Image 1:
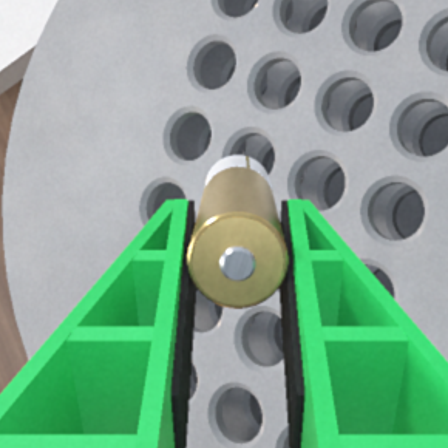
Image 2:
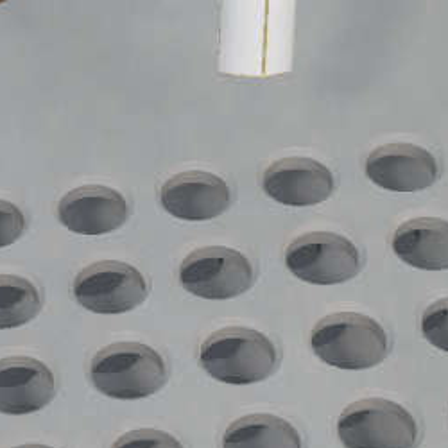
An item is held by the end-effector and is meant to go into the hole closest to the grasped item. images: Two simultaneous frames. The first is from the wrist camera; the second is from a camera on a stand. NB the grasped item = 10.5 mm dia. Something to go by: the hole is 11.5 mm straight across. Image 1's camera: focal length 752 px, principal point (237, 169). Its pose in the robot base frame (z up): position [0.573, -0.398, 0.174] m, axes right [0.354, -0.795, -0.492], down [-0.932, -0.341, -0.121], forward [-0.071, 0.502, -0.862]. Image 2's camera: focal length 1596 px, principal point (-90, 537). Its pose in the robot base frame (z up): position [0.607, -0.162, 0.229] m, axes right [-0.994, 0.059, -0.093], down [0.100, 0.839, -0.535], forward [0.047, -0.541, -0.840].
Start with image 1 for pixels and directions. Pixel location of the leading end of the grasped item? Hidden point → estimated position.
(237, 186)
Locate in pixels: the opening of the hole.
(317, 182)
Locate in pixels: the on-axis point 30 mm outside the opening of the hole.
(247, 164)
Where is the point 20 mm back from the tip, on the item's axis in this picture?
(237, 213)
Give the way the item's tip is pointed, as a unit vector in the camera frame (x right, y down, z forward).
[0.00, -0.15, 0.99]
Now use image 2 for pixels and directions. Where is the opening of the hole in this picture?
(216, 267)
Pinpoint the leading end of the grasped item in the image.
(253, 72)
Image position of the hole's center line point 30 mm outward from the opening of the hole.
(230, 127)
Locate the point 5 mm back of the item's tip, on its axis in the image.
(255, 35)
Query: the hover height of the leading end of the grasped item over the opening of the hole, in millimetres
37
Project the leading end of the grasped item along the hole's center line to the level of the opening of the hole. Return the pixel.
(234, 248)
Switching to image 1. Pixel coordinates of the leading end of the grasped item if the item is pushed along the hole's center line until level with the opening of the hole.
(326, 205)
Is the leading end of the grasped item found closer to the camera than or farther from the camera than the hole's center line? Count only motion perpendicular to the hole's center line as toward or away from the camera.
Closer
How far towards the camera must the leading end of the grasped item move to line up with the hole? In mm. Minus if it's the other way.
-3
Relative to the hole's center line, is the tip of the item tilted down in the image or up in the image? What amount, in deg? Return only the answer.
9° up
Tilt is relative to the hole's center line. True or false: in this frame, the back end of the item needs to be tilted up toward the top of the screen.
True
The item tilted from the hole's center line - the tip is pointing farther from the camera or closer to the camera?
Farther
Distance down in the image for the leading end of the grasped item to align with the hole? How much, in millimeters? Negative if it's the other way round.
-4
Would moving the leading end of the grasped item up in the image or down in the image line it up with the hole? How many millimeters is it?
4 mm up
